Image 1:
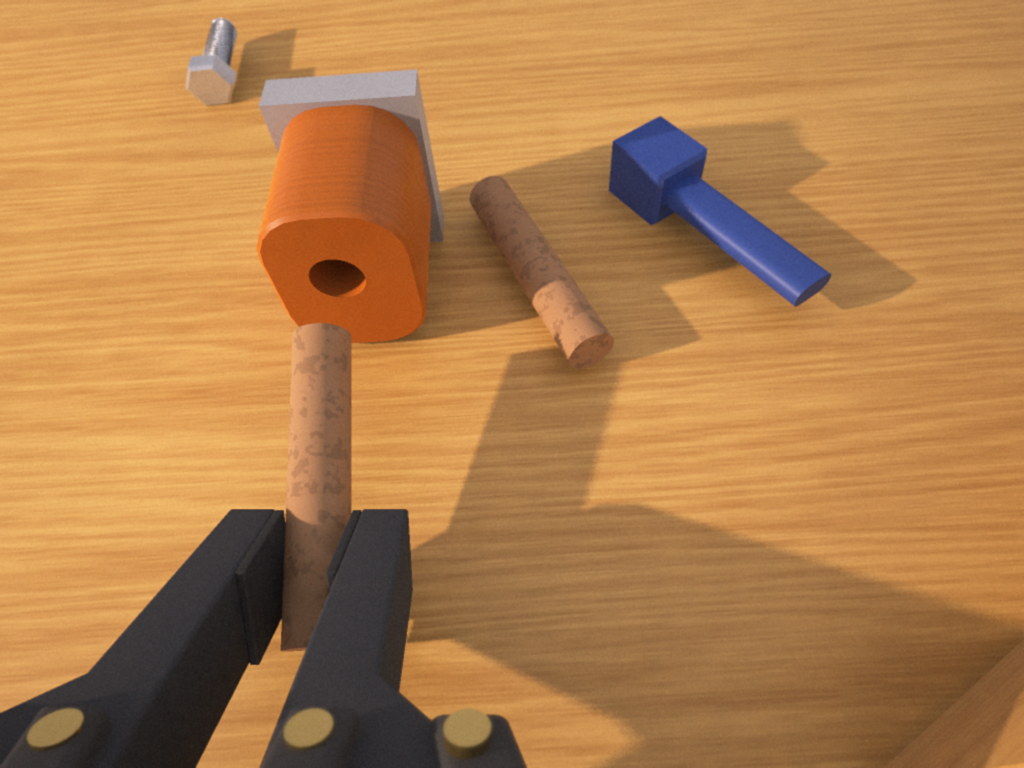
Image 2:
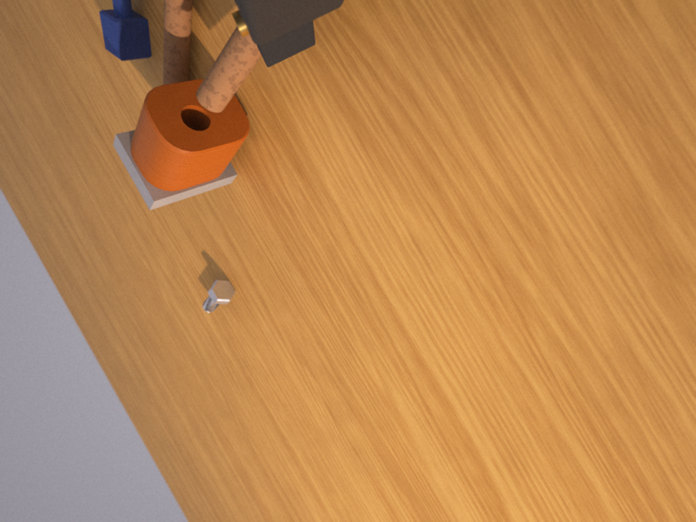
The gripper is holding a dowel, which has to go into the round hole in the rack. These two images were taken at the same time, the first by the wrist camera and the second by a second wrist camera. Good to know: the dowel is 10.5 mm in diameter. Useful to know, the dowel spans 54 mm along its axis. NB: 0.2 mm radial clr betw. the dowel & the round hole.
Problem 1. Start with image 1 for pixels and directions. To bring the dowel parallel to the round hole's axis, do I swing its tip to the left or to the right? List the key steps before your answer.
Tip at (322, 336)
30 mm back along its center line: (319, 495)
If it were straight, that would be at (299, 485)
The difference has a component of 21.3 px to the right
At about 6.31 px/mm, that's 21.3 / 6.31 = 3.4 mm
Its back end leans asin(3.4 / 30) = 7° that way, so its tip points to the left
So: Right
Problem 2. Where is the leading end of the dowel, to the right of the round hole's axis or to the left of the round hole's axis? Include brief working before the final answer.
Tip at (322, 336), round hole at (337, 279)
Gap along the axis ≈ 13.3 mm
Pushed straight in, it lands at (330, 282)
Its miss has a component of 6.3 px to the left
Scale that way ≈ 5.32 px/mm
Offset = 6.3 / 5.32 = 1.2 mm
So: Left
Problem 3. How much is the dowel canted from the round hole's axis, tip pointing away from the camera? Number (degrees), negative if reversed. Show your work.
If it were straight, the dowel would be seen about 54° from end-on
It's seen about 63° from end-on
Its back end leans 63 - 54 = 9° further from the camera, so its tip points nearer to the camera
So: -9
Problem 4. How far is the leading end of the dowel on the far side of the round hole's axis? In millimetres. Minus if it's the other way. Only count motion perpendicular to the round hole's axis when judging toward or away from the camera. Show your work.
Image 1: tip at (322, 336), round hole at (337, 279)
Image 2: tip at (210, 100), round hole at (196, 118)
Let g be the gap along the axis, d the offset away from image 1's camera, and s the offset to the right in image 1
s ≈ -1.2 mm
In image 1 it looks 10.9 mm out along the axis: 0.75 g + 0.66 d = 10.9
In image 2 it looks 1.7 mm across the axis (right is positive): 0.88 d - 0.47 s = 1.7
Solving: g = 13.4 mm, d = 1.3 mm
So: 1.3
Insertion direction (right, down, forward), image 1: [-0.03, -0.83, 0.55]
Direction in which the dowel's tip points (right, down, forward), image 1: [-0.09, -0.92, 0.38]
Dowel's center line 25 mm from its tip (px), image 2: (244, 48)
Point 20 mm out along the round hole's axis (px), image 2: (211, 84)
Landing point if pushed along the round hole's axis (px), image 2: (200, 121)
